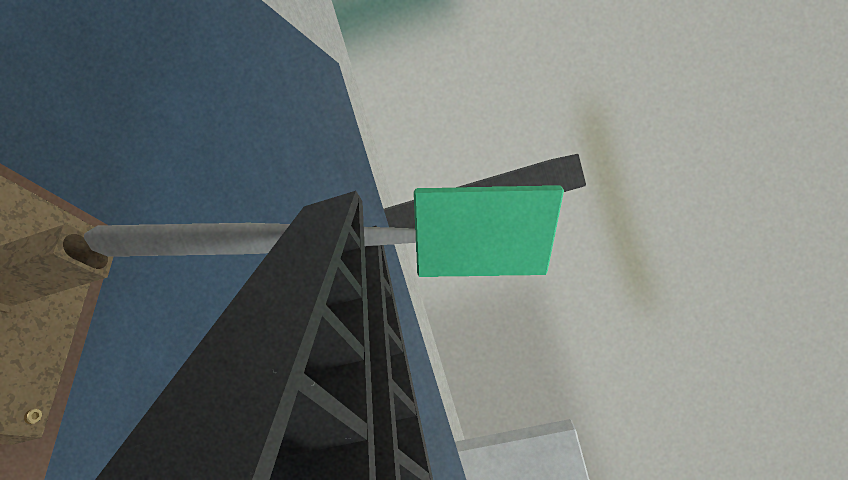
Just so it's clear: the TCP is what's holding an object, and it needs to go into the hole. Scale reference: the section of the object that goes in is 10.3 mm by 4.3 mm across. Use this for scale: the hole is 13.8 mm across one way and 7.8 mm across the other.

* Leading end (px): x=90, y=241
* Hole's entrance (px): x=86, y=251
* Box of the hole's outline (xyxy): [62, 233, 108, 268]
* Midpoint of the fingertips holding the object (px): x=344, y=221
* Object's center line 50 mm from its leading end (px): x=260, y=238
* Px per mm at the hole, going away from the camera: 3.1
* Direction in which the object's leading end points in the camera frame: [-1.00, 0.02, 0.02]
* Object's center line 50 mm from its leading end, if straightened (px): x=241, y=193
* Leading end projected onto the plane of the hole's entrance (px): x=83, y=243
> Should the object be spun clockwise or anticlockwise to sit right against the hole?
anticlockwise
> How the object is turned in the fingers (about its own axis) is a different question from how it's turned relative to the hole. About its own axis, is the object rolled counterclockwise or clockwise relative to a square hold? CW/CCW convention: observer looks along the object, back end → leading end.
Clockwise
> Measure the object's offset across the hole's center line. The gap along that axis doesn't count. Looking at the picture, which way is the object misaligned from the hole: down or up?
Up
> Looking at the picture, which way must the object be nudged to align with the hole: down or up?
Down
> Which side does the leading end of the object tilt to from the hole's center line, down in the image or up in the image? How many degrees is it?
Up, 16°
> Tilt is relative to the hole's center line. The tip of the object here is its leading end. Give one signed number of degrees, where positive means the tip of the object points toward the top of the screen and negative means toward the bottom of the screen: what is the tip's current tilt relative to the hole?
16
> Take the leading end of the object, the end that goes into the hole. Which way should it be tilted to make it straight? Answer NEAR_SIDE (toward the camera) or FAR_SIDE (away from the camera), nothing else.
FAR_SIDE
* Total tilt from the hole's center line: 17°
